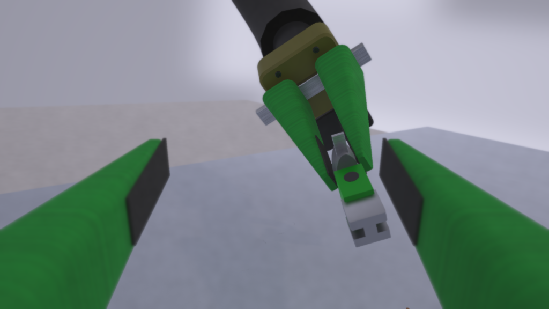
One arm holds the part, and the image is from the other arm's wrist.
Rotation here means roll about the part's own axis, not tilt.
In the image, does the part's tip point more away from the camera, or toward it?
Toward

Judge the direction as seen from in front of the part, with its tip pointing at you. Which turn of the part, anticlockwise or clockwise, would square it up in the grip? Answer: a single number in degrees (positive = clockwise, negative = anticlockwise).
-17
